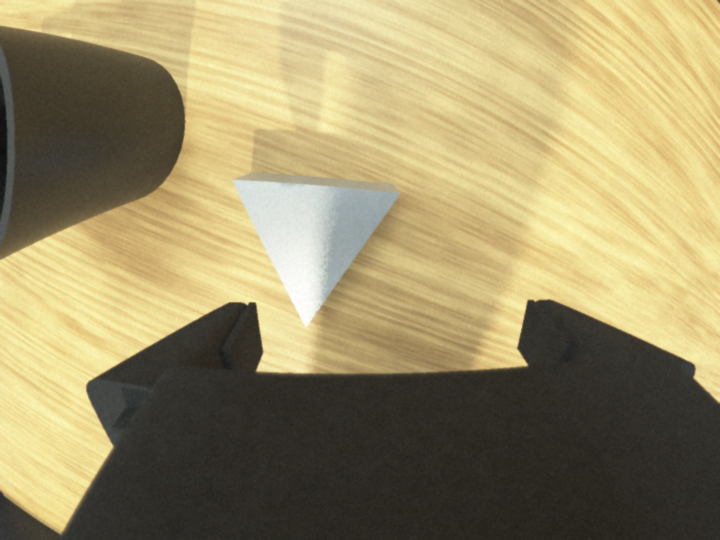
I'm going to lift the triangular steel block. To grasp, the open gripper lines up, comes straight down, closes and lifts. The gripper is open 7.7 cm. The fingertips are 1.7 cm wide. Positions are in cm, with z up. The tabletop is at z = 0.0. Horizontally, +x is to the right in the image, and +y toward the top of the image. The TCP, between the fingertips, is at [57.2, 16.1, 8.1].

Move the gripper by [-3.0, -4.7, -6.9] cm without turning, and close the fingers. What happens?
The fingers miss it, and close on air.
